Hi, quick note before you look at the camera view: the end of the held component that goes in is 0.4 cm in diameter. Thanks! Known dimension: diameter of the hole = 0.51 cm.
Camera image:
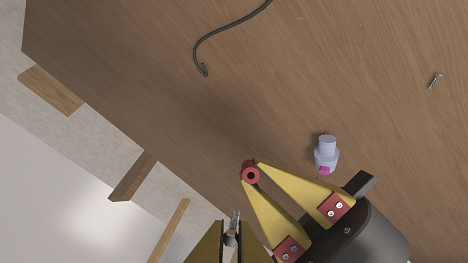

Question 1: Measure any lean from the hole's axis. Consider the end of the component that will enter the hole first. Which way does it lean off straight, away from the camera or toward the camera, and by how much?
Toward the camera, 7°

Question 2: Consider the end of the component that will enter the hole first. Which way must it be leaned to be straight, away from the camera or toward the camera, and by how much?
Away from the camera, 7°

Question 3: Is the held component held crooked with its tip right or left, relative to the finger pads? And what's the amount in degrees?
Right, 8 degrees

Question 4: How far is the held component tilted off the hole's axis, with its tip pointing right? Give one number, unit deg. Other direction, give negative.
9

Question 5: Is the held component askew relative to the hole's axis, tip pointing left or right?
Right

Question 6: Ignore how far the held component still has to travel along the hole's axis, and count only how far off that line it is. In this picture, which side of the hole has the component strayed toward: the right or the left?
It has strayed toward the left.

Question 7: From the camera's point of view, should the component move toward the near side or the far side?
Toward the near side.

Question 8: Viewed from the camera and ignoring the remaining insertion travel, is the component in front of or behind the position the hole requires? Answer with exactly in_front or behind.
behind

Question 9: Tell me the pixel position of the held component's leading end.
(236, 213)

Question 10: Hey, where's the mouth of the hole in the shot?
(250, 175)

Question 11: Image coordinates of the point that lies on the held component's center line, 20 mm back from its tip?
(230, 238)

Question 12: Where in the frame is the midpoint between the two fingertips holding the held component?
(230, 234)

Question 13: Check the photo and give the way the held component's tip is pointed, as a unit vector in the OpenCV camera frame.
[0.15, -0.23, 0.96]

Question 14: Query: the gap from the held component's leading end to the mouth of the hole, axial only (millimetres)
29.6 mm

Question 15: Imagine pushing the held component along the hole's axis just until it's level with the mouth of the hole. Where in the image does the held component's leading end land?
(236, 193)

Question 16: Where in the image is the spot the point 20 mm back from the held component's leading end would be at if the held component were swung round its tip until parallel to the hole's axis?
(236, 233)
